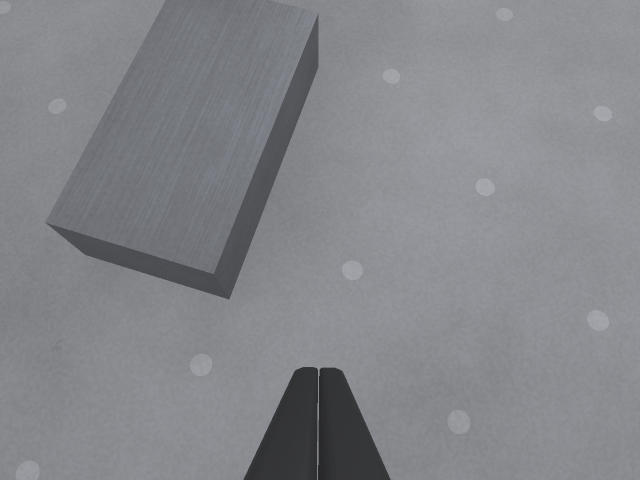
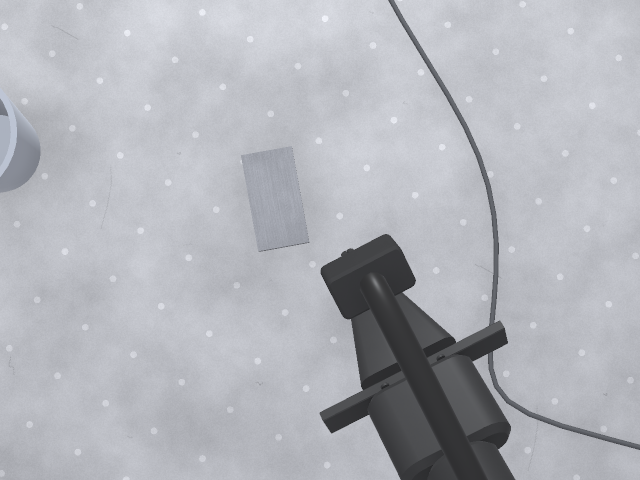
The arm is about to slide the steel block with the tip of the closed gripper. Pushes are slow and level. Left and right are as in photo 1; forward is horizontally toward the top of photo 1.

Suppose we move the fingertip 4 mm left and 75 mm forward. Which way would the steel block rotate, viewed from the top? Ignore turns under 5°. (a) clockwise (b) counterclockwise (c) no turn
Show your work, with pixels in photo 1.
The push goes from [318, 378] to [299, 30].
In photo 1, it goes mostly up.
The center of mass is at [202, 132]. Projected to the push's height, it's at [200, 127].
The push's line passes right of the center of mass.
Pushing up, right of the center of mass, turns it counterclockwise.
Answer: b

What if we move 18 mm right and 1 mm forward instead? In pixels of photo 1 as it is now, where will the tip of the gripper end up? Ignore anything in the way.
[421, 371]
